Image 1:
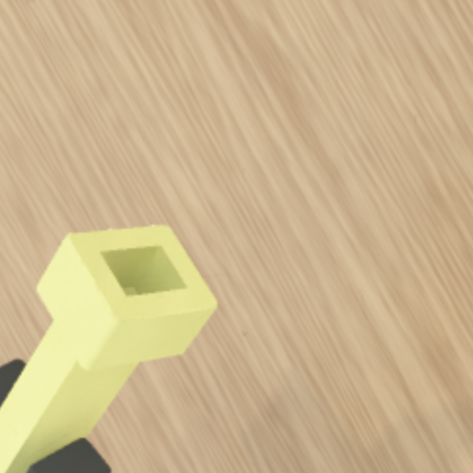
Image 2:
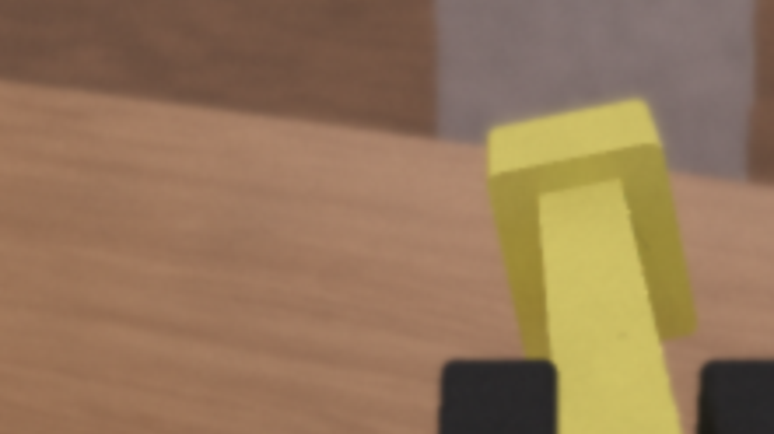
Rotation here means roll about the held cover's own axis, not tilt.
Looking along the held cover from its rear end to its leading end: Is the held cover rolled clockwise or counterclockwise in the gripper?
Counterclockwise
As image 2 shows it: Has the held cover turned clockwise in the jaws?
No
